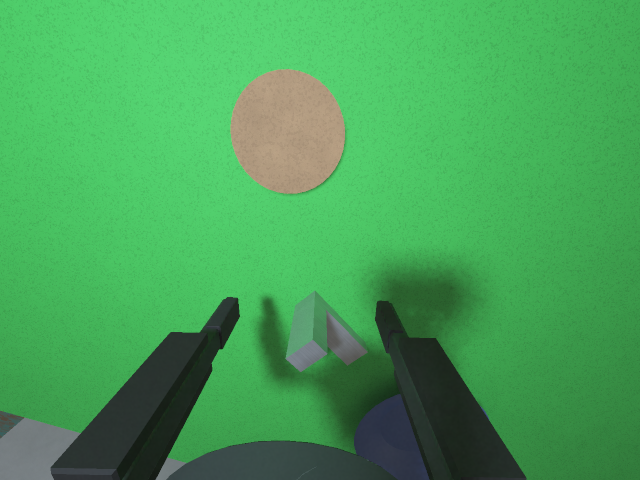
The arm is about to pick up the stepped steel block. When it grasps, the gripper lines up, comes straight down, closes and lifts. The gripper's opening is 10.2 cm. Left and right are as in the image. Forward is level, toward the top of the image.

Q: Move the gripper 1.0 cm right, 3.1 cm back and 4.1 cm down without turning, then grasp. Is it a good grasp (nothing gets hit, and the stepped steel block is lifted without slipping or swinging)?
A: Yes.

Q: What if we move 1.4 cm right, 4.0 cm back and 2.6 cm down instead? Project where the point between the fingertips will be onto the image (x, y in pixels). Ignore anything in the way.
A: [325, 330]

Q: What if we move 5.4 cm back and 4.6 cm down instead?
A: [310, 329]

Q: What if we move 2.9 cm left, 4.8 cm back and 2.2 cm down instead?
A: [277, 339]
